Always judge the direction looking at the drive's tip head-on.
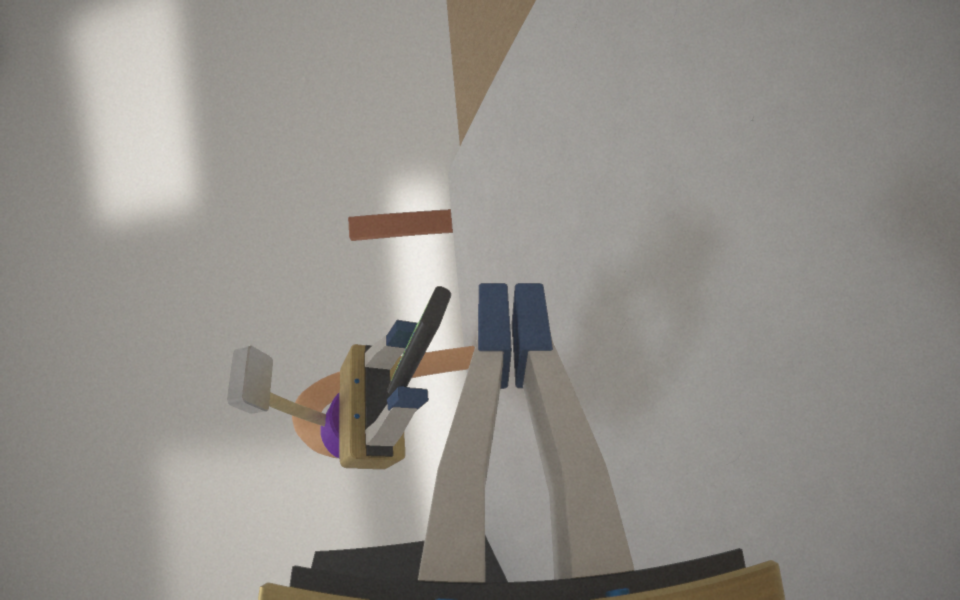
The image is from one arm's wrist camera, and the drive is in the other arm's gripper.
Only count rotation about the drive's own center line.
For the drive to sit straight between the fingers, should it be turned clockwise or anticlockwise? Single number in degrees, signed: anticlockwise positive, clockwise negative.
25

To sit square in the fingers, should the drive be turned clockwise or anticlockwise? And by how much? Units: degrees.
Anticlockwise, 25°
